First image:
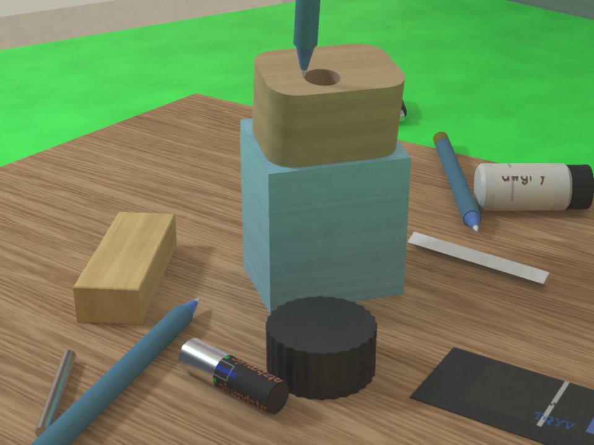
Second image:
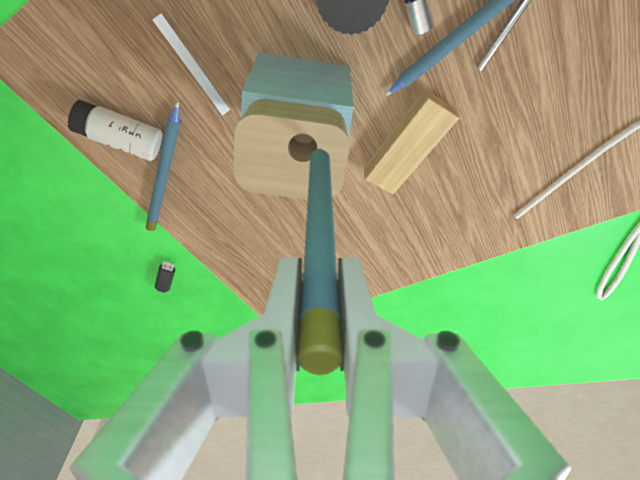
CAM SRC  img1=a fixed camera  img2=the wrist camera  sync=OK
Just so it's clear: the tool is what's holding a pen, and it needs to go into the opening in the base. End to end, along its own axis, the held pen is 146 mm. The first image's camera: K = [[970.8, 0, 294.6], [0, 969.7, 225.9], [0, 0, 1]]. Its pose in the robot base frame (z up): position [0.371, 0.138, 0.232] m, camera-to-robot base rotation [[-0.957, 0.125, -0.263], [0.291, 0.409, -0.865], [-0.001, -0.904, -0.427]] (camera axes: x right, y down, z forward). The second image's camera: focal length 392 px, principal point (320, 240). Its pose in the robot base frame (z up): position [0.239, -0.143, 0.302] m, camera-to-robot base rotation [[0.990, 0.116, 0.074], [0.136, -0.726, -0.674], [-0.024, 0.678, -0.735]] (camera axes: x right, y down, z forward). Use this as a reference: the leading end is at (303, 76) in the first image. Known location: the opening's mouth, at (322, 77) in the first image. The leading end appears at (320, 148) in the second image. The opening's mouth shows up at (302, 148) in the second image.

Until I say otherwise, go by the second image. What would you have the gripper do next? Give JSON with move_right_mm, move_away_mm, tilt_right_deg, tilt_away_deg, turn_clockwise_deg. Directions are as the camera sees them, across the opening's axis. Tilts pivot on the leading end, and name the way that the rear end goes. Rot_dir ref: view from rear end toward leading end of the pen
{"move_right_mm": -9.5, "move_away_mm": 1.1, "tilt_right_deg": 0, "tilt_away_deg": 0, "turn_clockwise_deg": 0}
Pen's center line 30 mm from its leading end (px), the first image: (307, 11)
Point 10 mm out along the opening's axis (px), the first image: (323, 56)
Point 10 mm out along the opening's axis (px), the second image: (302, 154)
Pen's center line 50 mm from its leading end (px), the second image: (320, 187)
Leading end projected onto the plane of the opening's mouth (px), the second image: (320, 147)
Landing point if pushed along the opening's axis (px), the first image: (303, 80)
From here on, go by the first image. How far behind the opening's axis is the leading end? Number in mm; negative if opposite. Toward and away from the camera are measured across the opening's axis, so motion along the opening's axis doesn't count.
-4.8
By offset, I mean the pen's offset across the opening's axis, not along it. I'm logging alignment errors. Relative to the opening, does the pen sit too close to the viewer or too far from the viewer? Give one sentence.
It sits too close to the viewer.
